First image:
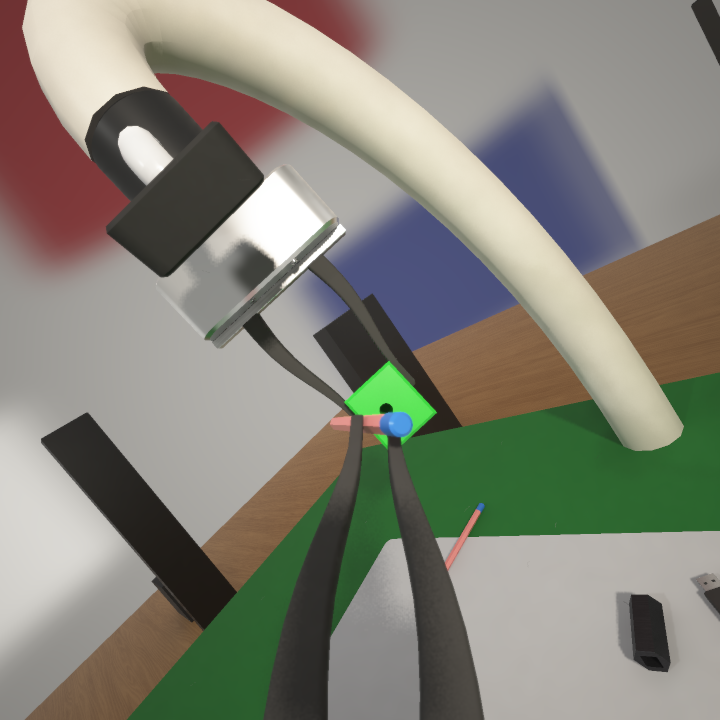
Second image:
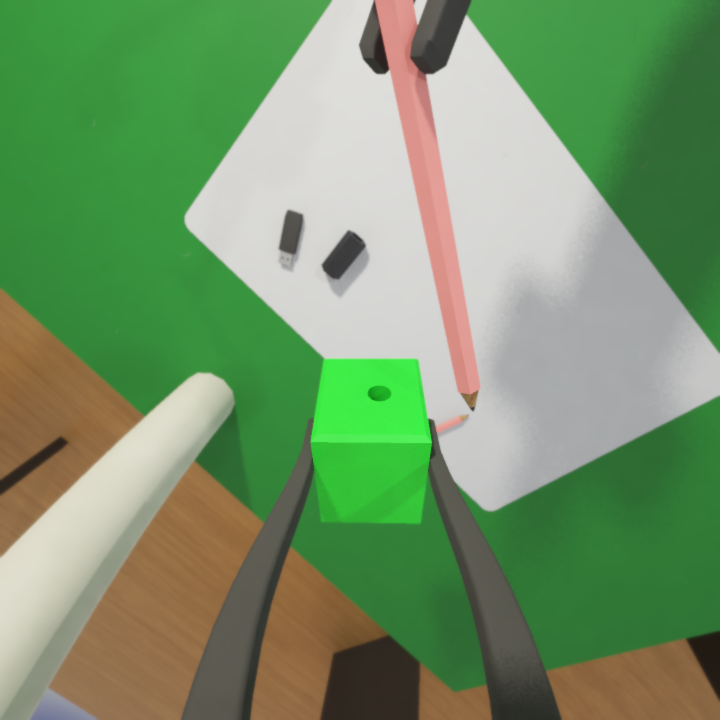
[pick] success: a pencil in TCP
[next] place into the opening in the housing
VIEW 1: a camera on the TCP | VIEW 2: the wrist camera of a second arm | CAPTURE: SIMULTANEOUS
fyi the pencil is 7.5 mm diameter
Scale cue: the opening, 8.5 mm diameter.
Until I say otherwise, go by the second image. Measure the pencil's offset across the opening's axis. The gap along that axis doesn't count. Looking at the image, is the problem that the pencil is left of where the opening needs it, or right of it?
It's right of it.
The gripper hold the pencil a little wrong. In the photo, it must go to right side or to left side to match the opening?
Left side
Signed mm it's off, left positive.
-30.6 mm
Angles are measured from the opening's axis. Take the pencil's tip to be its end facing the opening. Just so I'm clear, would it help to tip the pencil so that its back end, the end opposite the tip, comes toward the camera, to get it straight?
Yes
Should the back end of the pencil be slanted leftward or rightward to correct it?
It should be slanted rightward.
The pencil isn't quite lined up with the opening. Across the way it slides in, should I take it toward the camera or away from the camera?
away
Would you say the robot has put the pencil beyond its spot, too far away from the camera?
No
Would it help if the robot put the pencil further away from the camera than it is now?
Yes
